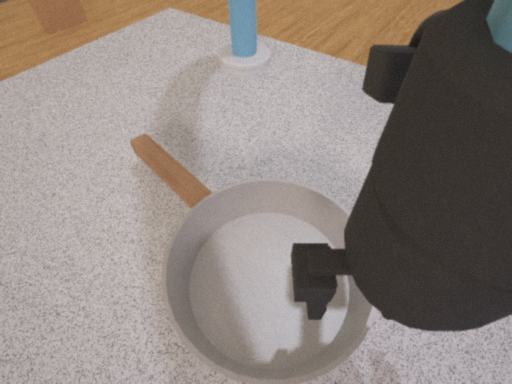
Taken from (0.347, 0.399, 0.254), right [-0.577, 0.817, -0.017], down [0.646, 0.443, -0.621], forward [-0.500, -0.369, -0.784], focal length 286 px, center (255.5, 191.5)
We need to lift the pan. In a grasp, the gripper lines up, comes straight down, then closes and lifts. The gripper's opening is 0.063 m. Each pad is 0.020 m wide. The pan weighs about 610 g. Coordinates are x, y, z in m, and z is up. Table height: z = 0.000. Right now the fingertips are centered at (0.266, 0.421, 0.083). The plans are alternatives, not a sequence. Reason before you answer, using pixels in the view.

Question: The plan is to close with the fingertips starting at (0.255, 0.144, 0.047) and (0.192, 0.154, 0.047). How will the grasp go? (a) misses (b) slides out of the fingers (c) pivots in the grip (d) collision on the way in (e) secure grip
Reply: Open fingertips: (113, 150) and (163, 123)
Their height above the table: 0.047 m
Way in: clear.
Between the pads: nothing. They close 0.007 m short of it.
Answer: a

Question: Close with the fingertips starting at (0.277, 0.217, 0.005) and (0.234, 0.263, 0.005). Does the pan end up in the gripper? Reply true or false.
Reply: Open fingertips: (156, 219) and (216, 212)
Their height above the table: 0.005 m
Way in: a finger hits the pan at (212, 197).
Answer: false
